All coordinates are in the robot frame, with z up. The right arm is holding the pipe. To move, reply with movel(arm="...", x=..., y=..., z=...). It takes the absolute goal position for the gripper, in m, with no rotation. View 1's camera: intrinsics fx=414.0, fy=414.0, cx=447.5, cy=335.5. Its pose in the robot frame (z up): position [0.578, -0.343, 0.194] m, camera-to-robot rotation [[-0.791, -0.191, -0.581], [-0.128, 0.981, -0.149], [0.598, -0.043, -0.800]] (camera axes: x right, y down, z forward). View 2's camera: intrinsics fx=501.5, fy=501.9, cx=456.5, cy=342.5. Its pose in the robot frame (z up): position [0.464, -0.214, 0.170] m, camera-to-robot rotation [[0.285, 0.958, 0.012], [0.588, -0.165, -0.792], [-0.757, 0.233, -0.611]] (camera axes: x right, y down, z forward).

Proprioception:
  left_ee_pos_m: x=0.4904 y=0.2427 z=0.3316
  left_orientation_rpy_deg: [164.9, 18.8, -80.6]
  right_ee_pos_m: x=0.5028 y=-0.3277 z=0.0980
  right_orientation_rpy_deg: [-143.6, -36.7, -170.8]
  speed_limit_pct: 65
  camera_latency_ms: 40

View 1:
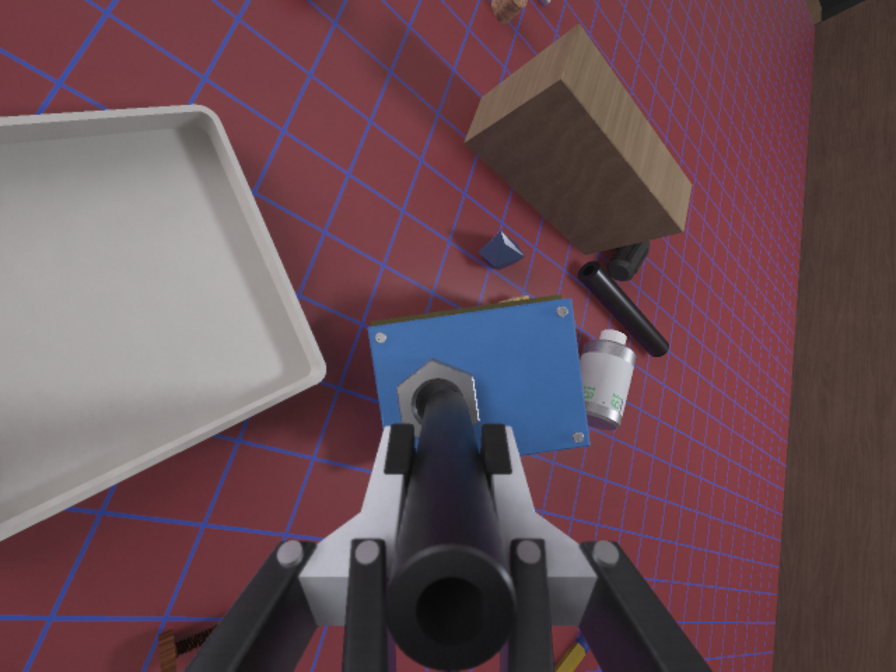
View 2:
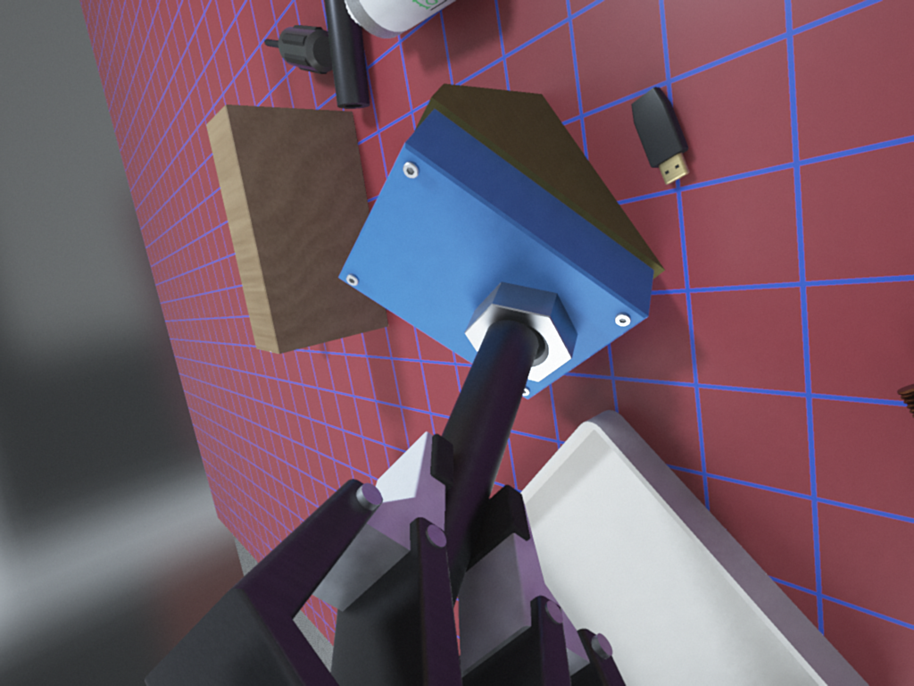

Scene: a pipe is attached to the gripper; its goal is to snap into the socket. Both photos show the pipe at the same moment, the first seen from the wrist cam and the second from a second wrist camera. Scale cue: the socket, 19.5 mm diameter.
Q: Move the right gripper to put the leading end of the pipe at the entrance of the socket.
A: movel(arm="right", x=0.5052, y=-0.3299, z=0.0944)
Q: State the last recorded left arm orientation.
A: [164.9, 18.8, -80.6]
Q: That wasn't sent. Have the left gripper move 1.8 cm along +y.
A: movel(arm="left", x=0.4904, y=0.2607, z=0.3316)
